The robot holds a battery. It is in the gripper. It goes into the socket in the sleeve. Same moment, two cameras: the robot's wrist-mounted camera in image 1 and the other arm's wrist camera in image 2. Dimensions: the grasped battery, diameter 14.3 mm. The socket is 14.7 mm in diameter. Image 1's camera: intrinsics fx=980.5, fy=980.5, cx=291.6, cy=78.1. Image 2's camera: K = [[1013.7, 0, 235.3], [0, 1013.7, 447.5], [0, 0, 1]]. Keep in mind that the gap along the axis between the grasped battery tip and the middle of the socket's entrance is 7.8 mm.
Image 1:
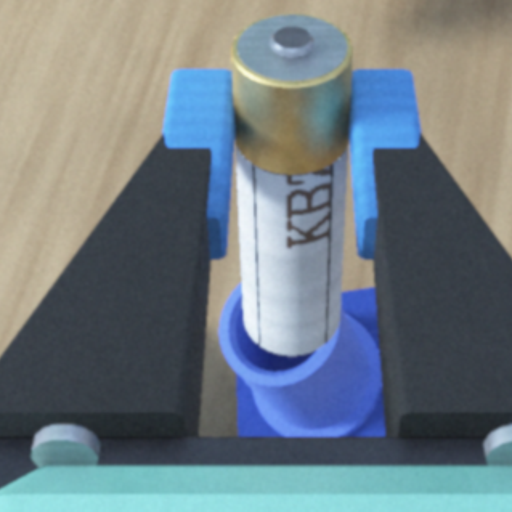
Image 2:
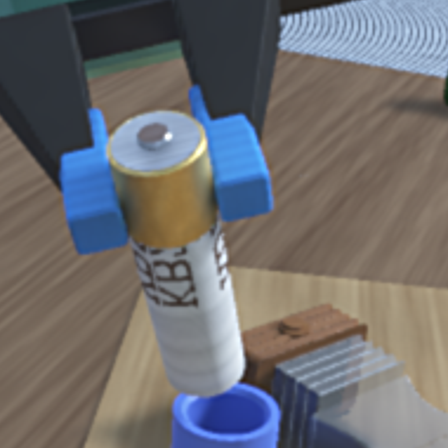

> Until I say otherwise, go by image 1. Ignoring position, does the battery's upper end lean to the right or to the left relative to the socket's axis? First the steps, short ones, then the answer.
Tip at (292, 316)
50 mm back along its center line: (292, 46)
If it were straight, that would be at (178, 152)
The difference has a component of 101.1 px to the right
At about 8.63 px/mm, that's 101.1 / 8.63 = 11.7 mm
Its upper end leans asin(11.7 / 50) = 14° that way, so its tip points to the left
Final answer: Right
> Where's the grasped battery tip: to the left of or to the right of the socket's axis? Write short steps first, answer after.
Tip at (292, 316), socket at (278, 323)
Gap along the axis ≈ 7.8 mm
Pushed straight in, it lands at (304, 334)
Its miss has a component of 25.7 px to the right
Scale that way ≈ 6.24 px/mm
Offset = 25.7 / 6.24 = 4.1 mm
Final answer: Right
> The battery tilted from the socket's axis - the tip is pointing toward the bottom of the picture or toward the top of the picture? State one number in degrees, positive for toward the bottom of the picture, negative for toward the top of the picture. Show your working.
Tip at (292, 316)
50 mm back along its center line: (292, 46)
If it were straight, that would be at (178, 152)
The difference has a component of 109.2 px toward the top of the picture
At about 7.46 px/mm, that's 109.2 / 7.46 = 14.6 mm
Its upper end leans asin(14.6 / 50) = 17° that way, so its tip points toward the bottom of the picture
Final answer: 17
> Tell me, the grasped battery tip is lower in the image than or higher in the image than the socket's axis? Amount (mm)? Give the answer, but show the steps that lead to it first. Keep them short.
Tip at (292, 316), socket at (278, 323)
Gap along the axis ≈ 7.8 mm
Pushed straight in, it lands at (304, 334)
Its miss has a component of 13.1 px toward the bottom of the picture
Scale that way ≈ 6.22 px/mm
Offset = 13.1 / 6.22 = 2.1 mm
Final answer: Lower, 2.1 mm
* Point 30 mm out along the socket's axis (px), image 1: (220, 244)
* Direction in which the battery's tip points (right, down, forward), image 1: [0.00, 0.78, 0.62]
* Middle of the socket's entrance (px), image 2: (226, 409)
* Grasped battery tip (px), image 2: (205, 367)
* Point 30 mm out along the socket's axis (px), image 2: (238, 260)
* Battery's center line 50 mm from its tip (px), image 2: (154, 140)
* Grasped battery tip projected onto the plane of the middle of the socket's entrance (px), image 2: (202, 404)
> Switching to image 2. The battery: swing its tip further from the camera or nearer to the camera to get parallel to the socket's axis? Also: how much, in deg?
Nearer, 20°
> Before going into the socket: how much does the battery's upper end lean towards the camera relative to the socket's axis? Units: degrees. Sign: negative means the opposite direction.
20
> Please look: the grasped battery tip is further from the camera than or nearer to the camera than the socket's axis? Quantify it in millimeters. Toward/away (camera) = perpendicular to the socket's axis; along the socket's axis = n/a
Further, 1.3 mm
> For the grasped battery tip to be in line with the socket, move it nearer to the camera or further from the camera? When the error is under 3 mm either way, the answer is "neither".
neither
